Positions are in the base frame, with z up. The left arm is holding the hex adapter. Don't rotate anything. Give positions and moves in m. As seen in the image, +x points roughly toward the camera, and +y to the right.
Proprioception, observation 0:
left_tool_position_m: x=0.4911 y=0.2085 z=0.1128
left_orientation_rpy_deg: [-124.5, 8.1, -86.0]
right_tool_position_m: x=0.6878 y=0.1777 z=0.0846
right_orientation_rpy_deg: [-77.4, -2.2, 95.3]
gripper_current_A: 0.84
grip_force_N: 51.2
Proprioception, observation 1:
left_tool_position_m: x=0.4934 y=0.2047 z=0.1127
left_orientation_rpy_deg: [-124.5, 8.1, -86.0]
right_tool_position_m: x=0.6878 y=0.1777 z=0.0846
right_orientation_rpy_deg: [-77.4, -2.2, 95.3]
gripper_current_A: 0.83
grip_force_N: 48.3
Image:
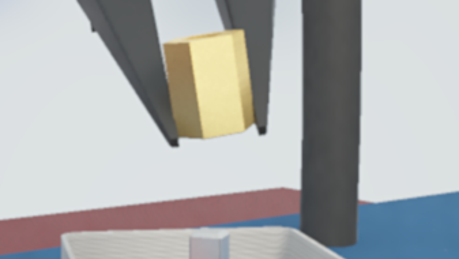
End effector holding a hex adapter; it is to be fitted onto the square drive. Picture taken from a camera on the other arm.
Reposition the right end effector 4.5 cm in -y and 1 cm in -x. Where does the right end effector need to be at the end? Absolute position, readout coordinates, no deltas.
x=0.6778 y=0.1327 z=0.0846
